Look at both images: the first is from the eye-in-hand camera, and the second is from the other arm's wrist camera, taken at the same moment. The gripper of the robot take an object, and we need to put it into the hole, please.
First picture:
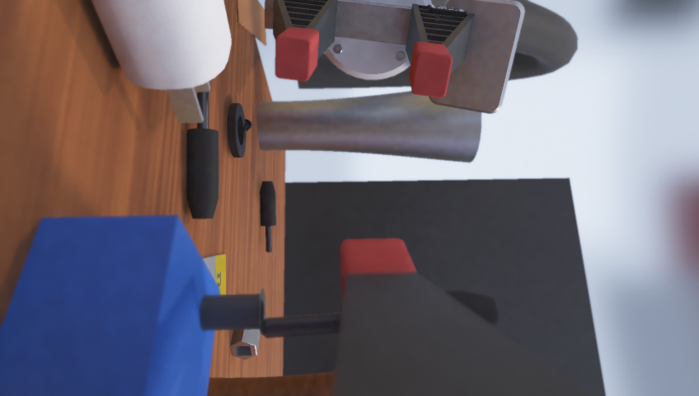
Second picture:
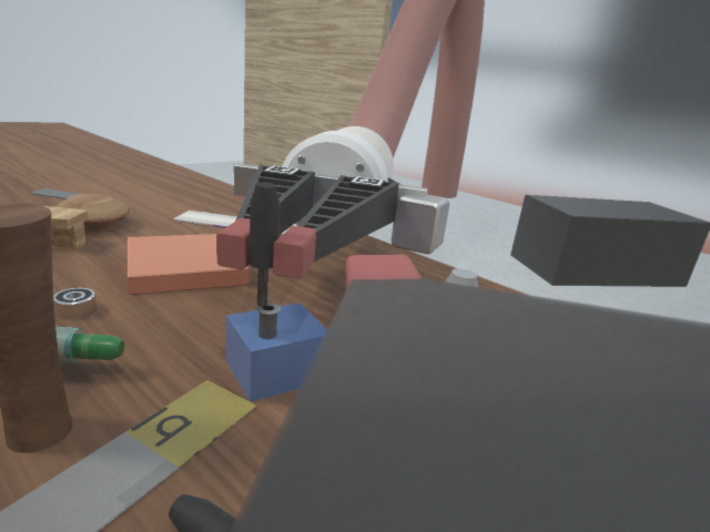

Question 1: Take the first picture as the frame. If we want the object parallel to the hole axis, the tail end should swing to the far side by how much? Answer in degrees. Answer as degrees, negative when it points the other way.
-1.9
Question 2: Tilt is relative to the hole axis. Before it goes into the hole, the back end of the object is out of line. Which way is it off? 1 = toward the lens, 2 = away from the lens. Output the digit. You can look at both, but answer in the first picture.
2
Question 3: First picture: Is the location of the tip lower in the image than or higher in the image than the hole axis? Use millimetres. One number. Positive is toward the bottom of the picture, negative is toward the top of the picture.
3.4
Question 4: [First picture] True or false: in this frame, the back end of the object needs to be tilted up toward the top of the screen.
False
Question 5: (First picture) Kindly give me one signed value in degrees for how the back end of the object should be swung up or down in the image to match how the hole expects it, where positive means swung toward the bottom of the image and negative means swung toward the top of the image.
+2.4°
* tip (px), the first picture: (263, 328)
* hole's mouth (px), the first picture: (262, 311)
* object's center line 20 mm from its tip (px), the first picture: (360, 321)
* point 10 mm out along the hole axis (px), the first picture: (311, 310)
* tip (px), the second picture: (262, 304)
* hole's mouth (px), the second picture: (268, 308)
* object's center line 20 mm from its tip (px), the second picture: (263, 258)
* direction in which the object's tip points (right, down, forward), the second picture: [-0.11, 0.90, 0.42]
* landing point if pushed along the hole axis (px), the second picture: (262, 305)
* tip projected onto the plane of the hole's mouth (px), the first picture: (262, 328)
